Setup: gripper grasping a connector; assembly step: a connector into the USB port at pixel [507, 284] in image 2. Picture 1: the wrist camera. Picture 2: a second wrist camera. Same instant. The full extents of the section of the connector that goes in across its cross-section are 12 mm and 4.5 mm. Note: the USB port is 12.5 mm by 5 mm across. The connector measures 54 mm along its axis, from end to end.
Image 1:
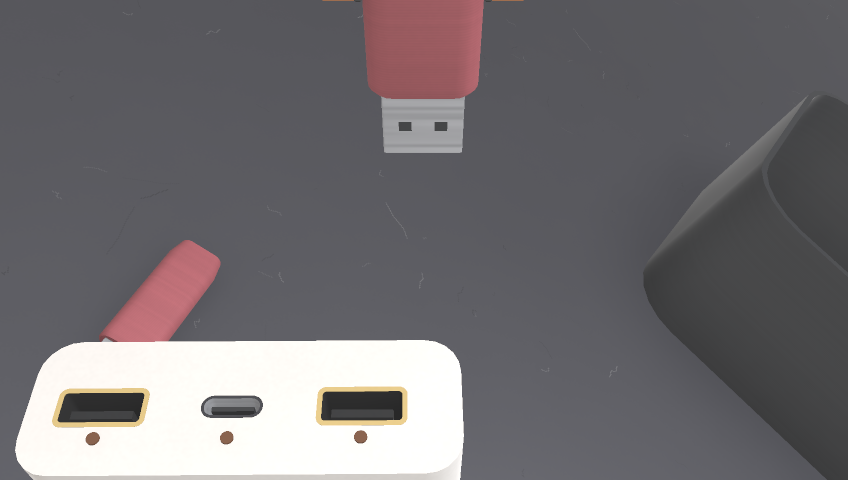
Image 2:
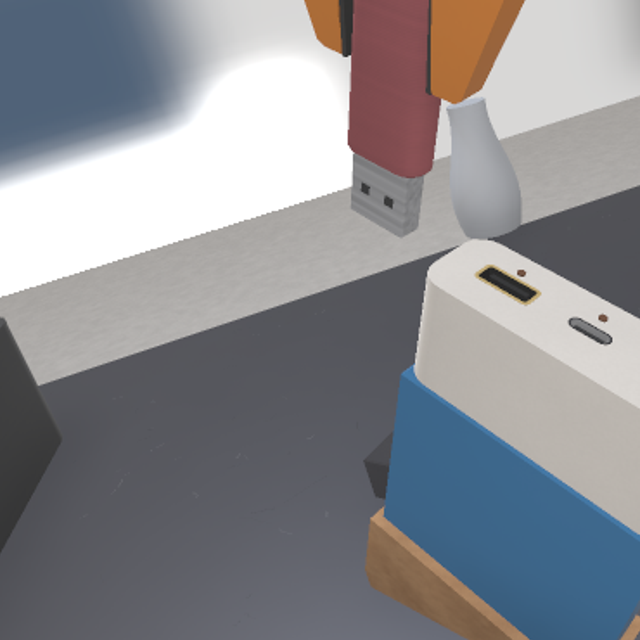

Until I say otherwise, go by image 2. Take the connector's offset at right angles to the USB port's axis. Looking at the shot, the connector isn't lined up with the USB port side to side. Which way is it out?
Left
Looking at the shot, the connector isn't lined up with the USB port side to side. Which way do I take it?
Right
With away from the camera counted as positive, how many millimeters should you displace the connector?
21 mm
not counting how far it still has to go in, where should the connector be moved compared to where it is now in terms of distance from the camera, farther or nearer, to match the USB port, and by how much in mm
farther, 21 mm
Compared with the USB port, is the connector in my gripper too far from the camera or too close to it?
It's too close to the camera.
